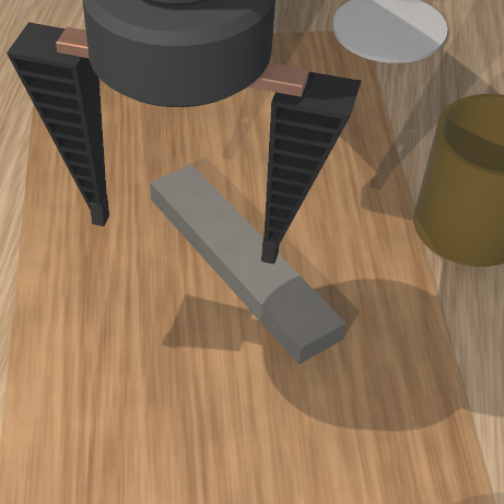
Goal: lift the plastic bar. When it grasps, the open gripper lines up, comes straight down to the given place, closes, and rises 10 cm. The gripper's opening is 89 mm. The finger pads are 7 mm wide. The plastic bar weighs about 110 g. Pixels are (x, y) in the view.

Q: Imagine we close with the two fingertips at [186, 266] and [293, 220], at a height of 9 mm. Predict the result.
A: It's held firmly, and lifts cleanly.
